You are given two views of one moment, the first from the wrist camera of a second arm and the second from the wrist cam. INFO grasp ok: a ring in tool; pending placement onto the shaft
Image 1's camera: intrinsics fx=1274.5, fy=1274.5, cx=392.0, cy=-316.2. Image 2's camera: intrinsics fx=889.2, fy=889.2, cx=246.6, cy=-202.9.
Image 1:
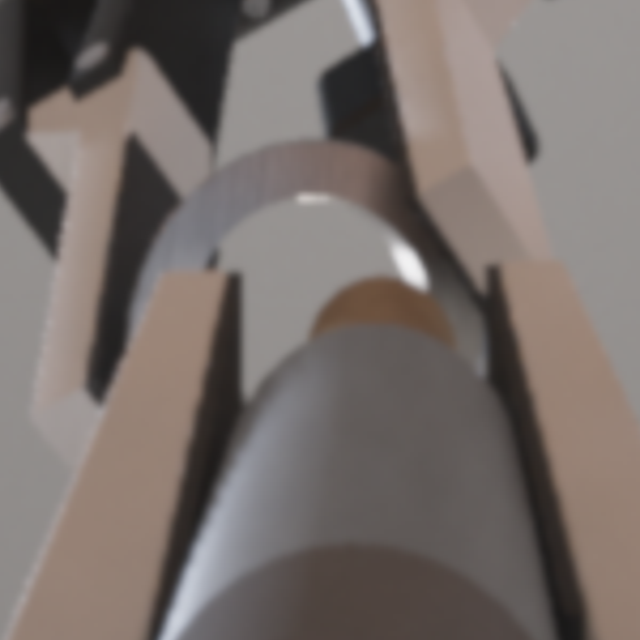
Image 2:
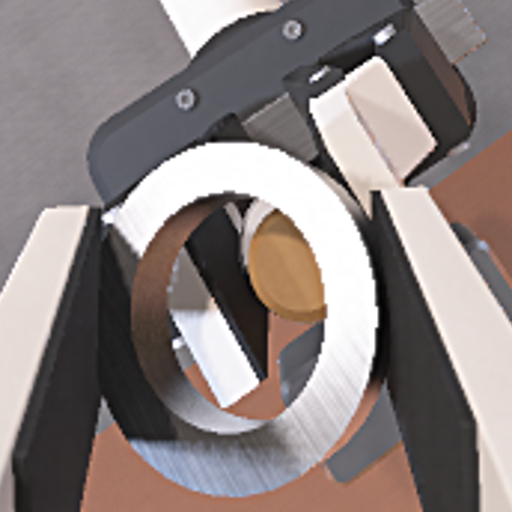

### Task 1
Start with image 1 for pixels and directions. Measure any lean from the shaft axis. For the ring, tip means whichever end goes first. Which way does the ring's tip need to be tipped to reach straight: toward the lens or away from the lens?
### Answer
Away from the lens, by 14°.

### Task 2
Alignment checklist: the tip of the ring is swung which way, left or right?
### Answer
right

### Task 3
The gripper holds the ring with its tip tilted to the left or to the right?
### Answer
The tip is tilted to the right.

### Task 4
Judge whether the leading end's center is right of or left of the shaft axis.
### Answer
Left

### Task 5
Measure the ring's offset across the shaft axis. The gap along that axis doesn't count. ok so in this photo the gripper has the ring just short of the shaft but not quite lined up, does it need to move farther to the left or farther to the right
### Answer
farther to the right
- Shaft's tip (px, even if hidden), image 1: (382, 352)
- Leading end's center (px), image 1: (310, 328)
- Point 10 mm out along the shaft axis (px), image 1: (384, 316)
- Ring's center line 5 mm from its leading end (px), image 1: (305, 324)
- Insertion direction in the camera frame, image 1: [-0.01, -0.18, -0.98]
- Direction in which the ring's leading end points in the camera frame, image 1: [0.16, -0.38, -0.91]
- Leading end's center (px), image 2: (255, 303)
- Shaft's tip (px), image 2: (301, 261)
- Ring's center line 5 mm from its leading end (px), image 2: (241, 304)
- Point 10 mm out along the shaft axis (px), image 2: (299, 268)
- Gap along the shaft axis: 5 mm
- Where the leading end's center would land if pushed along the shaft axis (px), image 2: (258, 298)
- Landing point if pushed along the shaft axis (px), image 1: (306, 345)

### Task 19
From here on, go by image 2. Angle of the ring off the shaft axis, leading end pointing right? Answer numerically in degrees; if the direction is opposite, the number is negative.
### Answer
15

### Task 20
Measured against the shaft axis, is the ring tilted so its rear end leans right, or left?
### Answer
Left
